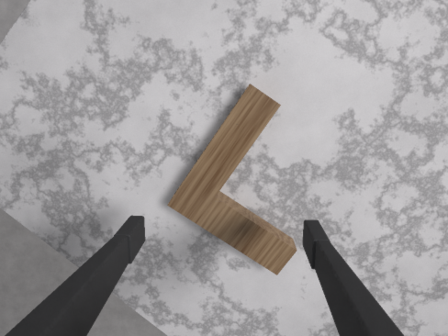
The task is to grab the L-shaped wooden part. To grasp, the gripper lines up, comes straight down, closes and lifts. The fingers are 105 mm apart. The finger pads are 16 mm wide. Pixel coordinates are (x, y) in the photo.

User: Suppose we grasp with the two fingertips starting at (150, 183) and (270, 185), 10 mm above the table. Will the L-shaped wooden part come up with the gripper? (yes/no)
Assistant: yes
